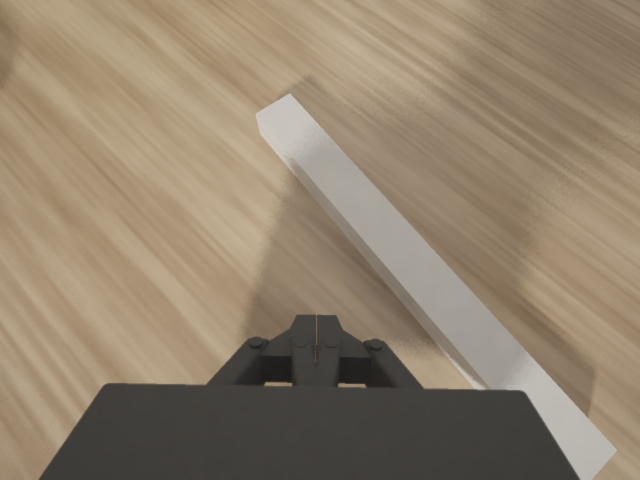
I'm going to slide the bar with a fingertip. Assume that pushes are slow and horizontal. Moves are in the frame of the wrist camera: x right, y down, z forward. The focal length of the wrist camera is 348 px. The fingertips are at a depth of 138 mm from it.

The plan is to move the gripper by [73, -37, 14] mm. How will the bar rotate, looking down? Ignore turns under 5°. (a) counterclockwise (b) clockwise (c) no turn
a

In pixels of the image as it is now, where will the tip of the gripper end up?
[484, 233]

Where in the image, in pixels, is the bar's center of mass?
[402, 260]
